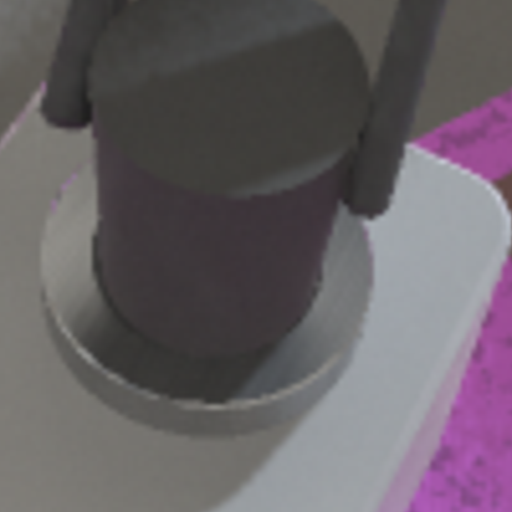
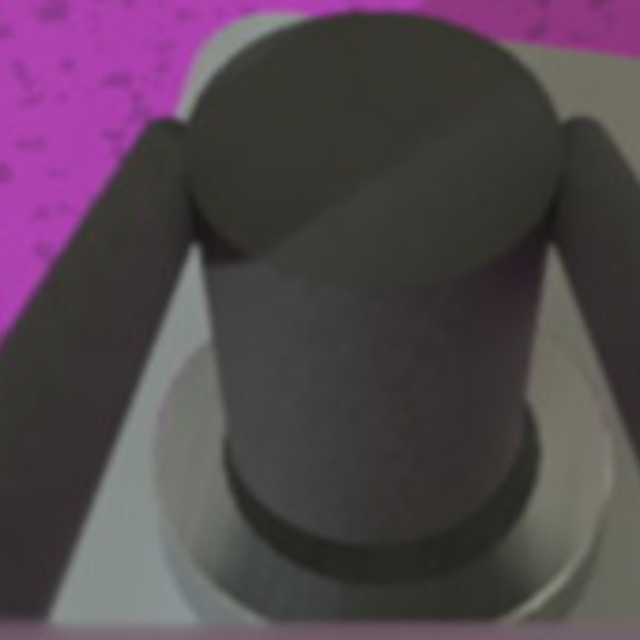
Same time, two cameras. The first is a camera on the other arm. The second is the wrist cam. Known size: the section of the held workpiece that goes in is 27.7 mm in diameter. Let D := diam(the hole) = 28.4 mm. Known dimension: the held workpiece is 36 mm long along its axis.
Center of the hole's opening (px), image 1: (207,254)
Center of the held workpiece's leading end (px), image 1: (209,259)
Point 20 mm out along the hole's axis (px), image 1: (217,161)
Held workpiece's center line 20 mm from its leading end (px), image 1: (220,165)
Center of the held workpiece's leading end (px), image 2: (373,416)
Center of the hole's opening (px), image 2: (381,445)
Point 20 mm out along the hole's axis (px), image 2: (382,304)
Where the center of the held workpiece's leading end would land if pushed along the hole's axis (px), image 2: (373,429)
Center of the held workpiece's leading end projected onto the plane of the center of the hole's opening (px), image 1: (208,268)
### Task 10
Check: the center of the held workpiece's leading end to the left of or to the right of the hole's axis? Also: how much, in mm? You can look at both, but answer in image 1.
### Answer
0.4 mm right
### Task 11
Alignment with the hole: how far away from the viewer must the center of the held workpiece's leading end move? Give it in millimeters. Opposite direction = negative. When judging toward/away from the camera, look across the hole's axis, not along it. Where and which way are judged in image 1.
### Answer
1.8
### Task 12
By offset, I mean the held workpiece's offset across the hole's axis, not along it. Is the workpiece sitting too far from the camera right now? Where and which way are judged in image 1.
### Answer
No
